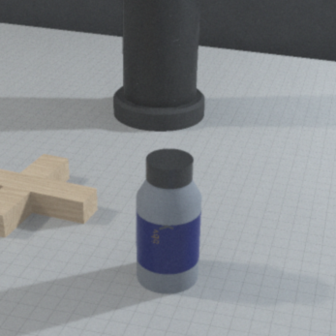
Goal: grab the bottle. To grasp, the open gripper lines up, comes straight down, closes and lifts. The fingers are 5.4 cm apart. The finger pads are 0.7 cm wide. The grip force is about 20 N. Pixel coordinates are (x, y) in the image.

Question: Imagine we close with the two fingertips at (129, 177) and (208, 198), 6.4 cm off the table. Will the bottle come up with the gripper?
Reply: Yes.
